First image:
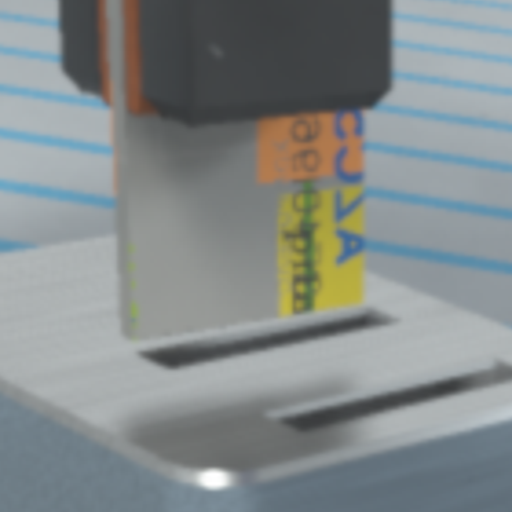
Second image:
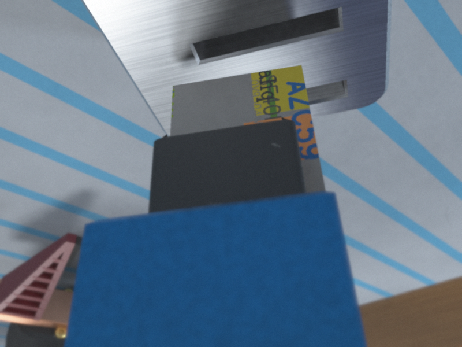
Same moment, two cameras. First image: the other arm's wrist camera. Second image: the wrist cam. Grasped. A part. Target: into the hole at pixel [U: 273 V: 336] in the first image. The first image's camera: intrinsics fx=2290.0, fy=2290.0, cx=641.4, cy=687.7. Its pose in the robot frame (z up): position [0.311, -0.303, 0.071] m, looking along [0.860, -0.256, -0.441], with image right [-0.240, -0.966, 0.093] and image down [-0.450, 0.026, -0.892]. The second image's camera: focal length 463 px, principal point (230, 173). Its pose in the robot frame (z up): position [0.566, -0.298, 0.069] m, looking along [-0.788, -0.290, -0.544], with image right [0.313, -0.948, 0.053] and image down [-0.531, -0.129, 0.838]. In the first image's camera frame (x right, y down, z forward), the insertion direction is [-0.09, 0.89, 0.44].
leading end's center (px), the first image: (246, 320)
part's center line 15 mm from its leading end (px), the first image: (243, 149)
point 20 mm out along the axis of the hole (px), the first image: (278, 119)
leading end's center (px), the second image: (236, 78)
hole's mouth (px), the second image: (265, 37)
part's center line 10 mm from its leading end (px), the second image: (239, 118)
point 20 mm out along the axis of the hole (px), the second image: (277, 124)
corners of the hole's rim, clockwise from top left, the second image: (192, 45), (338, 9), (340, 29), (200, 62)
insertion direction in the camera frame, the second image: [-0.05, -0.84, 0.54]
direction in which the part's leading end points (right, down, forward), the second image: [-0.04, -0.81, 0.59]
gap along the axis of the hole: 3.9 mm
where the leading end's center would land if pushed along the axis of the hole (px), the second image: (235, 63)
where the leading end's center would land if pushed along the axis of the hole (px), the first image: (245, 362)
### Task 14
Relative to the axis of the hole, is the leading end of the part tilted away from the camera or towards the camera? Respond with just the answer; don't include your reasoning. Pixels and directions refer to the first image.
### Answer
towards
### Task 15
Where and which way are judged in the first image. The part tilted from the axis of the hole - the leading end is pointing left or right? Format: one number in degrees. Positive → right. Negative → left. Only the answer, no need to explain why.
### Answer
2.1
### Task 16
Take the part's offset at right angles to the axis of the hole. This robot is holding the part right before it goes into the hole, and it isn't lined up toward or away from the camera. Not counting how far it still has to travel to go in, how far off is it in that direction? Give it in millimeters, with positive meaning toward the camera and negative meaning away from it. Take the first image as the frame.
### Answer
+7.7 mm
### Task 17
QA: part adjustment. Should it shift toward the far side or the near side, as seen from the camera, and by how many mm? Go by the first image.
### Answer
Far side, 7.7 mm
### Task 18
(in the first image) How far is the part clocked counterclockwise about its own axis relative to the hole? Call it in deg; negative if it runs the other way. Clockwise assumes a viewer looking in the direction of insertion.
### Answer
-4.8
